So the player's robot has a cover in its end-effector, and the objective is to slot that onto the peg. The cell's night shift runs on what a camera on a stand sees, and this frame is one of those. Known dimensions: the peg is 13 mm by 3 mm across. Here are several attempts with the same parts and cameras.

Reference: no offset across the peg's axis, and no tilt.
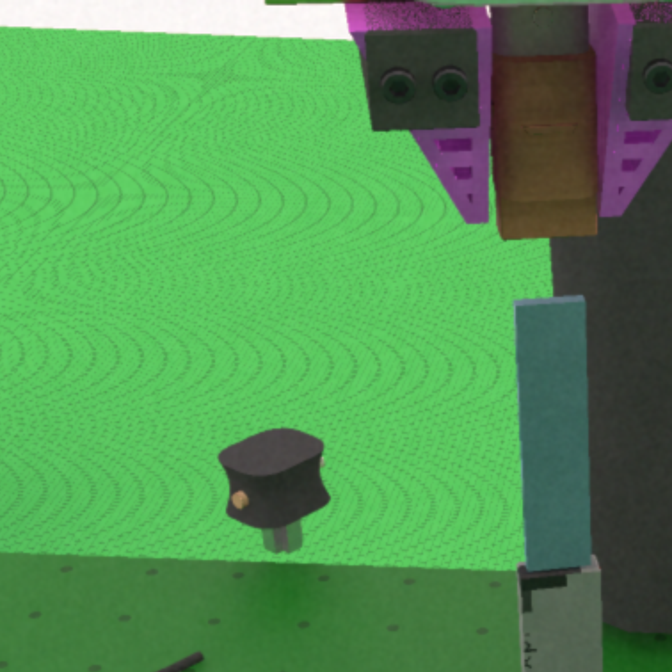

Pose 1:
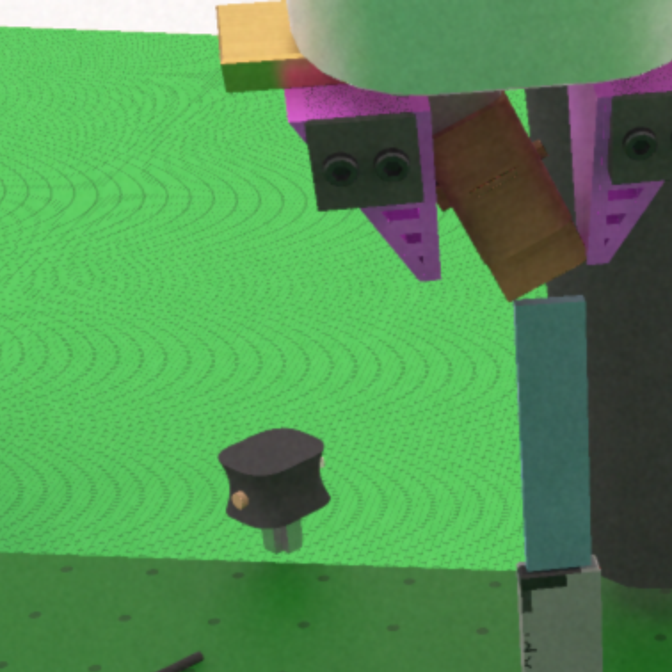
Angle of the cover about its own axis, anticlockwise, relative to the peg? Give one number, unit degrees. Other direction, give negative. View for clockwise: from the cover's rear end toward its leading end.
0.0
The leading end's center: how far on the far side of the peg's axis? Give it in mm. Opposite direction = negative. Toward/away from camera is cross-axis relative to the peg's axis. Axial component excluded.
-0.1
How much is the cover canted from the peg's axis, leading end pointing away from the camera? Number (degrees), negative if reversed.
-3.8
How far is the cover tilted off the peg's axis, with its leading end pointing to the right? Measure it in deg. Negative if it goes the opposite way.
26.5
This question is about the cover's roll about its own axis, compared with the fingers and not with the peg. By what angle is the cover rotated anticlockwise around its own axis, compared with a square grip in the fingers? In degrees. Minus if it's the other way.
-1.3
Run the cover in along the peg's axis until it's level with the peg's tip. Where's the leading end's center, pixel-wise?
(549, 300)

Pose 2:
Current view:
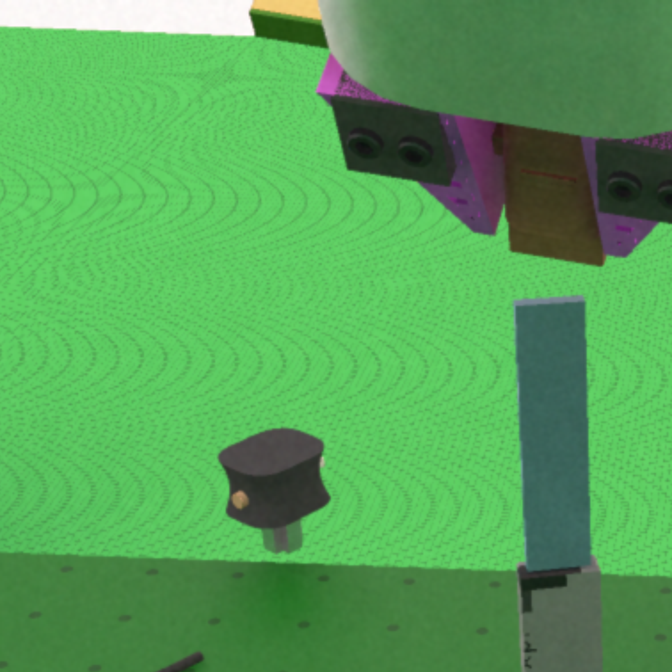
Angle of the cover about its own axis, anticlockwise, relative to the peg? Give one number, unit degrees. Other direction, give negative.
-22.1
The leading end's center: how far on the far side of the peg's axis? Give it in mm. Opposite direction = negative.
-1.4
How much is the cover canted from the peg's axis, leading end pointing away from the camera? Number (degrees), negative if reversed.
17.8
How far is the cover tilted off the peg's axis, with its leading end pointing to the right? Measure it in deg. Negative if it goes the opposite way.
-1.2
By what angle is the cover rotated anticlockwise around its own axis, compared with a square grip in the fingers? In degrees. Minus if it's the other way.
0.0
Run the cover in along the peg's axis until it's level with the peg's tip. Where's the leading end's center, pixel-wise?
(562, 303)

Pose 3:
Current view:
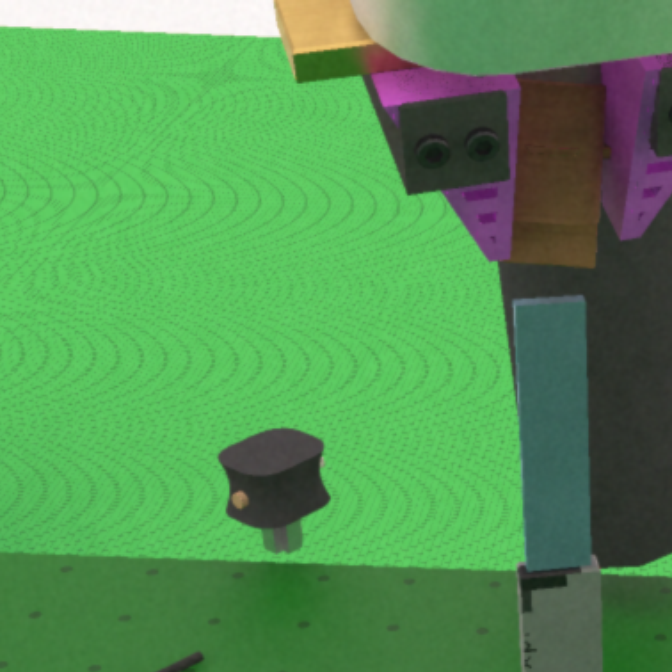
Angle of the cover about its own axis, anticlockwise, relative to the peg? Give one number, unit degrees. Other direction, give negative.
-8.5
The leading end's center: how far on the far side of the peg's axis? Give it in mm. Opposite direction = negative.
1.8
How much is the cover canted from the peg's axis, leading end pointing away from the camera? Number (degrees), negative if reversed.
-8.2
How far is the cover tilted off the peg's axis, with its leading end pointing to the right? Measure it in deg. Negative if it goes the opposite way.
-4.3
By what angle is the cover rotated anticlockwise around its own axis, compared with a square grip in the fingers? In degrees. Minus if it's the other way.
-14.1
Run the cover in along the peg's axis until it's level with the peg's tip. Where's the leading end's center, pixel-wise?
(548, 296)

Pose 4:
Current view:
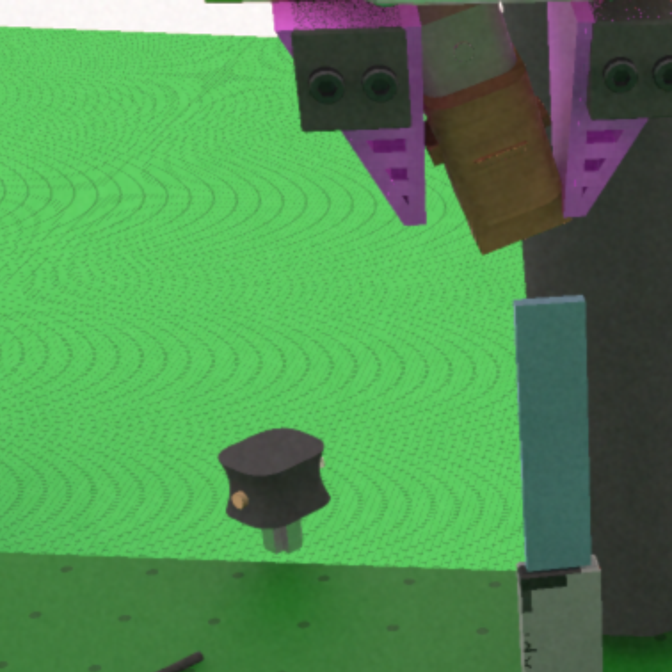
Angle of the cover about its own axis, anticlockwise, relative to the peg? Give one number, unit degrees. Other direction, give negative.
6.2
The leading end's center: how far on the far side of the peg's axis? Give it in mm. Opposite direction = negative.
-0.7
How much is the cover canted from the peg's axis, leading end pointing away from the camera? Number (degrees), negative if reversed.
16.9
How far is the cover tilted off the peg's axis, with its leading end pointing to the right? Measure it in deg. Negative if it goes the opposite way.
13.7
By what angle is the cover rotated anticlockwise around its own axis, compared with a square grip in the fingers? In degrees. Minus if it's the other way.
8.3
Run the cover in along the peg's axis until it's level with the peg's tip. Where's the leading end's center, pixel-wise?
(525, 302)

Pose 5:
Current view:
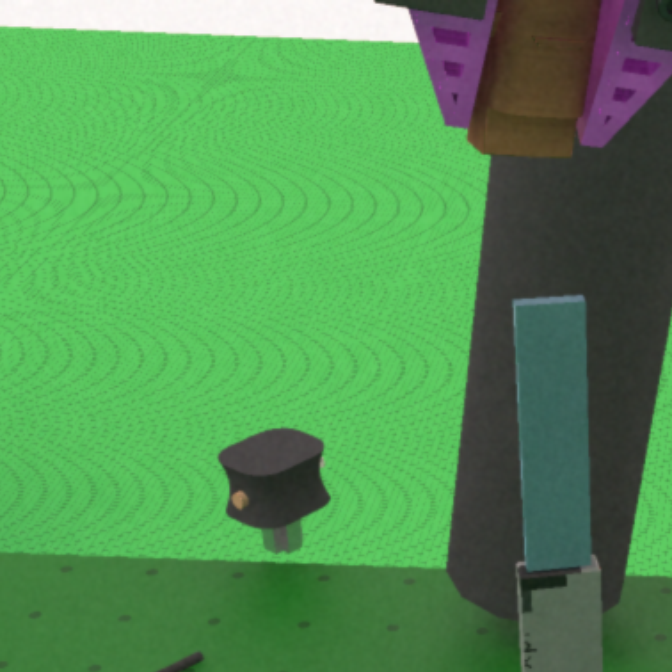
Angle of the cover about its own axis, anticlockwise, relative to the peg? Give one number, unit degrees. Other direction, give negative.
16.2
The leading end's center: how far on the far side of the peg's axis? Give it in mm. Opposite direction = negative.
-0.2
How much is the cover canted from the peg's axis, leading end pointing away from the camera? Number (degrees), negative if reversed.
-1.0
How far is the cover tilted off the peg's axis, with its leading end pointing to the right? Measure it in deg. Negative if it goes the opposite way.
-10.5
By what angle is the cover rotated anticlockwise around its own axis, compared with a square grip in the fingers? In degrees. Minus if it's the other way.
16.2
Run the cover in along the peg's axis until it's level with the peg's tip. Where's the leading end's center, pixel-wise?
(525, 301)

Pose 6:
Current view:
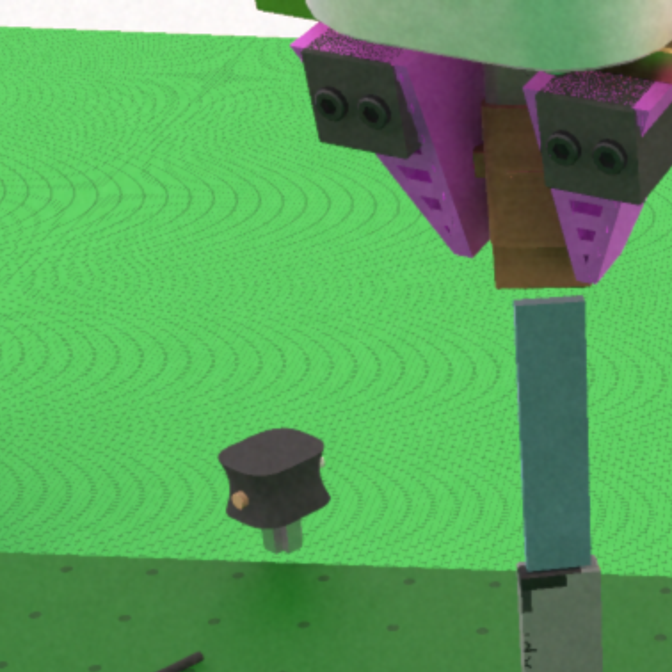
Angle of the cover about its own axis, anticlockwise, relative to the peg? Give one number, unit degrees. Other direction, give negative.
-10.0
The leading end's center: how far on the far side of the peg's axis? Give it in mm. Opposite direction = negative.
-2.9
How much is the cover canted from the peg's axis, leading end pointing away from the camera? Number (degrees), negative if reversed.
-6.9
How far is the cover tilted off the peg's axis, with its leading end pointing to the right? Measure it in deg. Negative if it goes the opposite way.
1.2
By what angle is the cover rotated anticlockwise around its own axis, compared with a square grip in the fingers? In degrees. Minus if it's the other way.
24.7
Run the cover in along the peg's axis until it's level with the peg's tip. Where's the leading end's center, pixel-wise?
(545, 306)

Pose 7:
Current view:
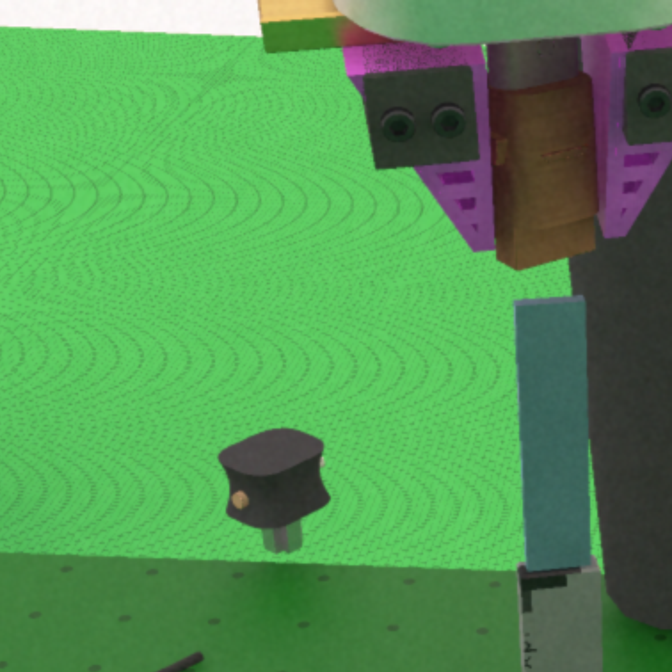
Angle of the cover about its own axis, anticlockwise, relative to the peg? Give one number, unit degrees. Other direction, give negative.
24.4
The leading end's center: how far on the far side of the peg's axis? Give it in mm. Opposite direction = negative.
3.3
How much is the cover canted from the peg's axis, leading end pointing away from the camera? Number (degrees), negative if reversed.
0.4
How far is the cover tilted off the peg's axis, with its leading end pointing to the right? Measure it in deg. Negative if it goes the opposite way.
1.8
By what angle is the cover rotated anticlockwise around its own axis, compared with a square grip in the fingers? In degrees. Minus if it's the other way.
24.4
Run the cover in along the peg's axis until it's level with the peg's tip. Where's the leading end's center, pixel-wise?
(547, 293)
